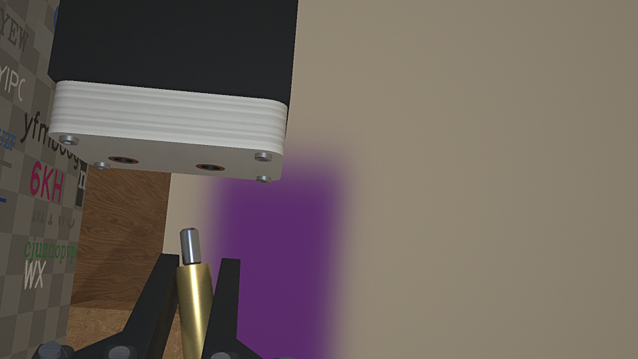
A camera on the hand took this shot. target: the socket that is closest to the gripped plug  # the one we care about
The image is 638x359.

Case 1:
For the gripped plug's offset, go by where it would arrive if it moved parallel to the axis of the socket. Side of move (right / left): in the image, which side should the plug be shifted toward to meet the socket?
Right

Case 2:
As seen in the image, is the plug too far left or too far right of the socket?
Too far left

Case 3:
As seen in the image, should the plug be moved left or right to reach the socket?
Right

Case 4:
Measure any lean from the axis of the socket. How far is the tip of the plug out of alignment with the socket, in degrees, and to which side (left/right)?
12 degrees, left

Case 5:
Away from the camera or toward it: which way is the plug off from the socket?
toward

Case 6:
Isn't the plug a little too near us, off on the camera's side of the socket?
Yes
